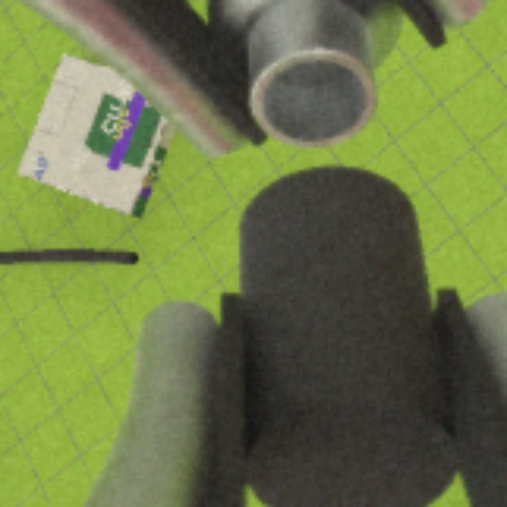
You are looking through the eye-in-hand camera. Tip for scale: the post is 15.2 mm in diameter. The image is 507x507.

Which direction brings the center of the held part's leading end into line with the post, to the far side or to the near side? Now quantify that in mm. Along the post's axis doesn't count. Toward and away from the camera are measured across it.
0 mm

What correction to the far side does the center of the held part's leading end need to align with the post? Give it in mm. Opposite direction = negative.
0
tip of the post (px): (314, 102)
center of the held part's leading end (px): (327, 229)
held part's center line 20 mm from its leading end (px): (342, 379)
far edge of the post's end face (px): (319, 149)
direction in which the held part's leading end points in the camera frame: [0.00, -0.67, 0.74]
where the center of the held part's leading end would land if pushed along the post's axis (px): (314, 102)
